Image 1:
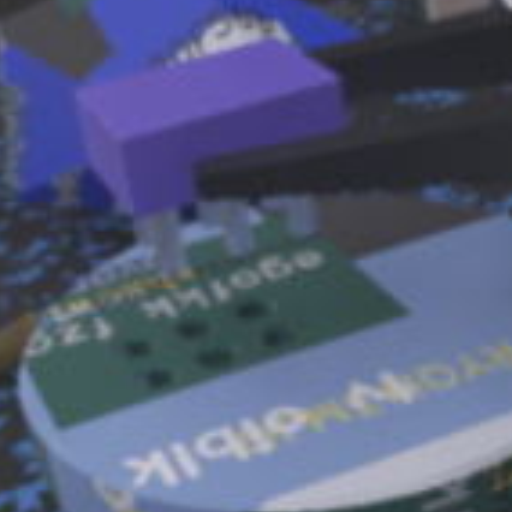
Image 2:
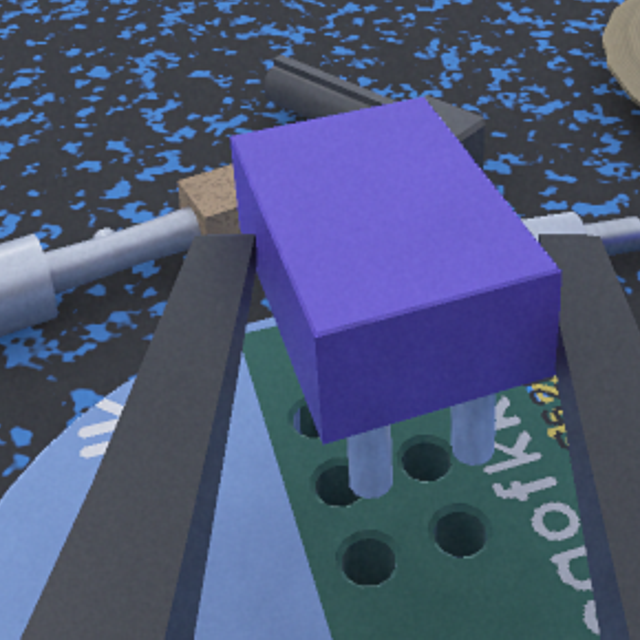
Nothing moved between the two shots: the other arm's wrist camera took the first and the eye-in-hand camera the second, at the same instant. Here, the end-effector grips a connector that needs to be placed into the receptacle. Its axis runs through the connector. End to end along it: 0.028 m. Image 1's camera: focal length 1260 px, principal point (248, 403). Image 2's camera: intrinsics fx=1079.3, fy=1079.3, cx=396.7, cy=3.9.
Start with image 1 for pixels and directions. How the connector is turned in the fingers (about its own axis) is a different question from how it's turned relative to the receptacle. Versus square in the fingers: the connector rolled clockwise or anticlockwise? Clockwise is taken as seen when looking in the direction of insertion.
Anticlockwise

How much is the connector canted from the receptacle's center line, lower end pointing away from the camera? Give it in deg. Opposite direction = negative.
+1.6
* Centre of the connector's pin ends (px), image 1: (226, 235)
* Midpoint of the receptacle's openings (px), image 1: (207, 341)
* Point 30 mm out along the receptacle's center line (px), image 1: (180, 190)
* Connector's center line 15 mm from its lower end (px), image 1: (214, 155)
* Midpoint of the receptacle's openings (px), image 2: (383, 469)
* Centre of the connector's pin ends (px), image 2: (386, 388)
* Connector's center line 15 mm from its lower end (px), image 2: (382, 288)
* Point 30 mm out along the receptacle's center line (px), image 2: (382, 287)
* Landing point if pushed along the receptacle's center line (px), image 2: (387, 510)
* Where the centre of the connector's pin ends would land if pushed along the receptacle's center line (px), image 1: (242, 334)
